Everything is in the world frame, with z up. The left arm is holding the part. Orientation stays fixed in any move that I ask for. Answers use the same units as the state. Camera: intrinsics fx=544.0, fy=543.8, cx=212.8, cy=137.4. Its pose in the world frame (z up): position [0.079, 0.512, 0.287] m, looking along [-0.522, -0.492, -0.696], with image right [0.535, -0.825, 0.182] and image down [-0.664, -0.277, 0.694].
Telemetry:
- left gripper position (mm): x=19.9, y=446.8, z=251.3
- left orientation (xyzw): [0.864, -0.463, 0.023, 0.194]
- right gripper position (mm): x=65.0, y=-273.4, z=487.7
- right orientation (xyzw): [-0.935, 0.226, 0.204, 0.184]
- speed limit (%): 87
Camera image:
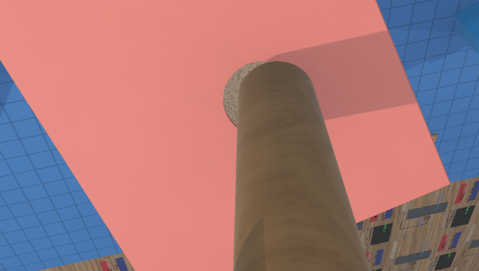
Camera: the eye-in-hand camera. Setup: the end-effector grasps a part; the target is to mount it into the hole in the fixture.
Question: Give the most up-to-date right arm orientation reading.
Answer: [-0.935, 0.226, 0.204, 0.184]
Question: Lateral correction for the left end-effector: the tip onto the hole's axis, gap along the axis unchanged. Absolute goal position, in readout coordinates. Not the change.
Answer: x=16.0, y=449.8, z=251.1
